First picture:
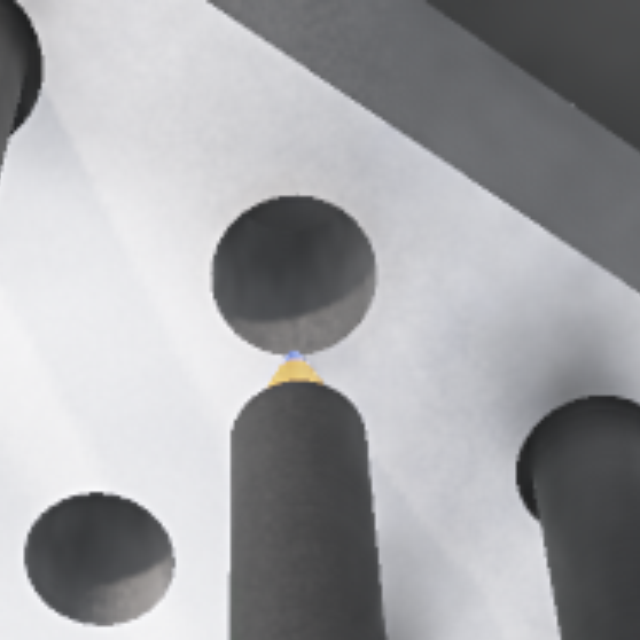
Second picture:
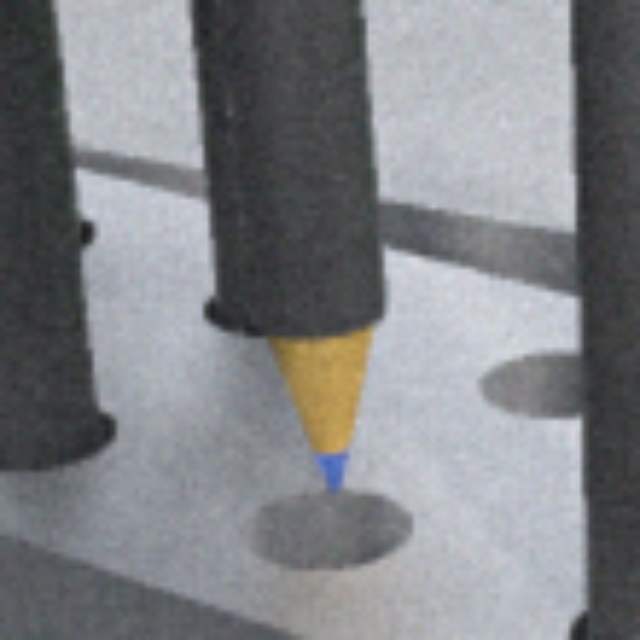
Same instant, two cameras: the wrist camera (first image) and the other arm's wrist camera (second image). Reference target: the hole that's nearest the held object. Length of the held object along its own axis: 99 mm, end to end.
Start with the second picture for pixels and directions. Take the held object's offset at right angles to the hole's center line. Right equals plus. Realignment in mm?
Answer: -0.8 mm

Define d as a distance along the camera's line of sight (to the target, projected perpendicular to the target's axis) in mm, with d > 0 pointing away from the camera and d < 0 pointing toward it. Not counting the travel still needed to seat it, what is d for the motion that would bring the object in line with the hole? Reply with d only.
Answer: -6.6

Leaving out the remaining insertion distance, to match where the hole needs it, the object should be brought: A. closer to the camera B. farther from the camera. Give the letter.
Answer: A

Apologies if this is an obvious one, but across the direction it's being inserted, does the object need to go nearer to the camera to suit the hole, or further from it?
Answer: nearer
